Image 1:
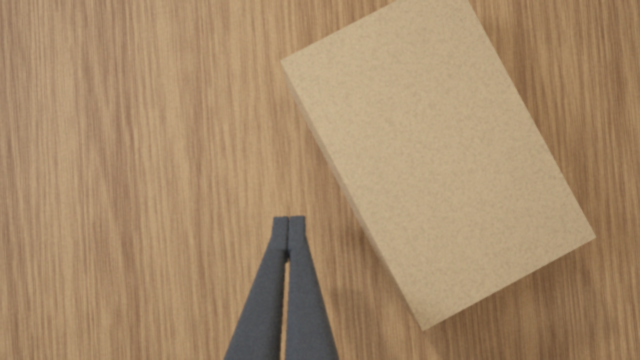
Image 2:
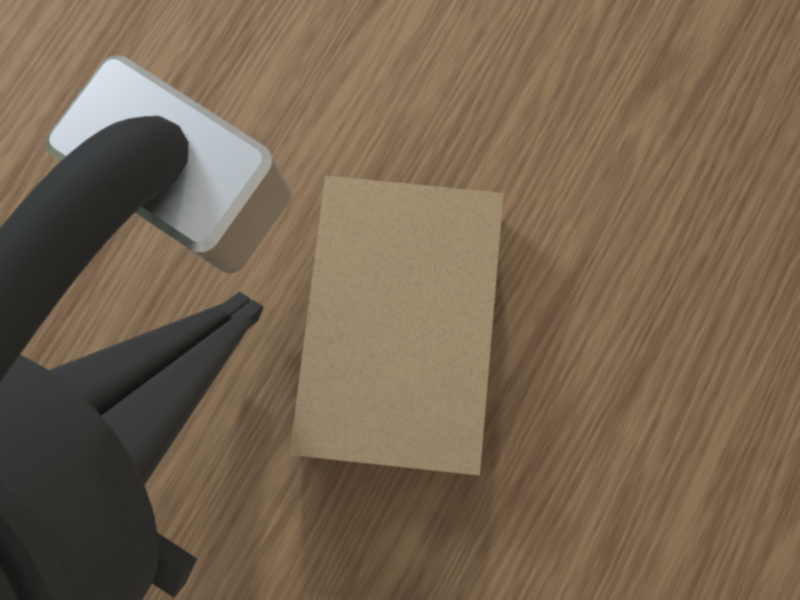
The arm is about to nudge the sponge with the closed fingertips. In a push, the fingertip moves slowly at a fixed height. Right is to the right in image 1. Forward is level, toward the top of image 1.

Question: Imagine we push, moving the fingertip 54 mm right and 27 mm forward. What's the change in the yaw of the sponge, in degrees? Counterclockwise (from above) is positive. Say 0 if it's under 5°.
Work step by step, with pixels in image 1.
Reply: The push goes from [289, 223] to [438, 148].
In image 1, it goes mostly right.
The center of mass is at [424, 153]. Projected to the push's height, it's at [429, 151].
The push's line passes through the center of mass.
Pushing right, through the center of mass, slides it with almost no turn.
Answer: 0
